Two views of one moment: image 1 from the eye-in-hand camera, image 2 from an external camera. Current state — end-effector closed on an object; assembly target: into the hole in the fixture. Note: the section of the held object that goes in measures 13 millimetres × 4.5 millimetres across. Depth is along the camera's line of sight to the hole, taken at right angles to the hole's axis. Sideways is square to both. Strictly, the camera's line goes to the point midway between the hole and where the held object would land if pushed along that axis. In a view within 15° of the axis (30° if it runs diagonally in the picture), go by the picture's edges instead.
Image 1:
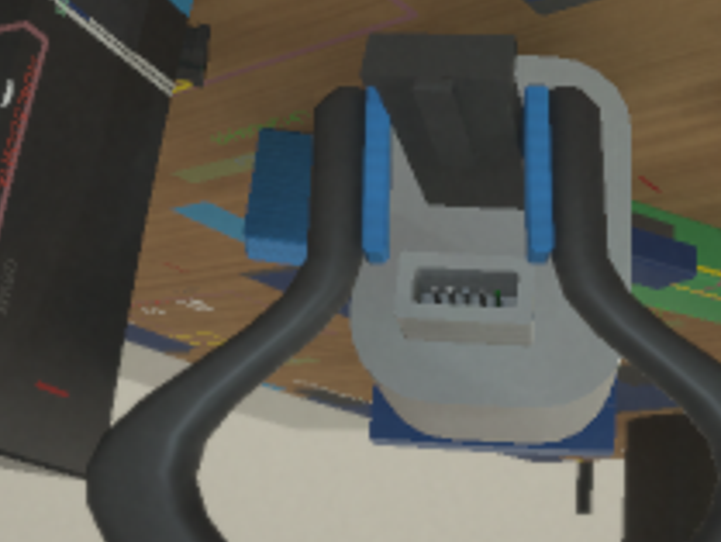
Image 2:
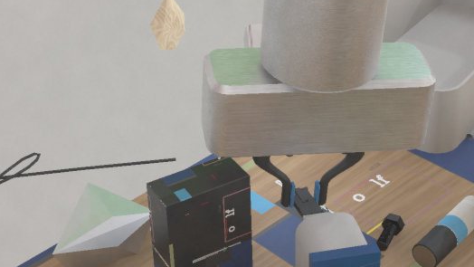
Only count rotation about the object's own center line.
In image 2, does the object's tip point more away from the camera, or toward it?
toward

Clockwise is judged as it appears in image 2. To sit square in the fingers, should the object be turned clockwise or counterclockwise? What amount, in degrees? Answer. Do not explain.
clockwise, 8°

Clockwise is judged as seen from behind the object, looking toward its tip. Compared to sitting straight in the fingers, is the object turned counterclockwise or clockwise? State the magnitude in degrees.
clockwise, 8°
